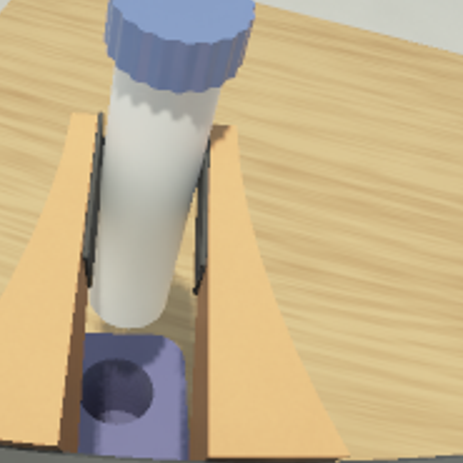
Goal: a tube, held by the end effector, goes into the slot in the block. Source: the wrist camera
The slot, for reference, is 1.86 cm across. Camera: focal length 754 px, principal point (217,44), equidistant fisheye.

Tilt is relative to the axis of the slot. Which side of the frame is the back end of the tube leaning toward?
Right
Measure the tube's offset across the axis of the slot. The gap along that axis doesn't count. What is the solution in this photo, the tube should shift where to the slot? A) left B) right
A
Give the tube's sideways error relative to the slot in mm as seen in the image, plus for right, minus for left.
+2.1 mm
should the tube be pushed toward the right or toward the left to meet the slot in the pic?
toward the left
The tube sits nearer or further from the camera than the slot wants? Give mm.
Further, 3.5 mm.
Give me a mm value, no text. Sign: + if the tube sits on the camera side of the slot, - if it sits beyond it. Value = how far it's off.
-3.5
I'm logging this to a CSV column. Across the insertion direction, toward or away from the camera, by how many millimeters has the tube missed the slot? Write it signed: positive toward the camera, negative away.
-3.5
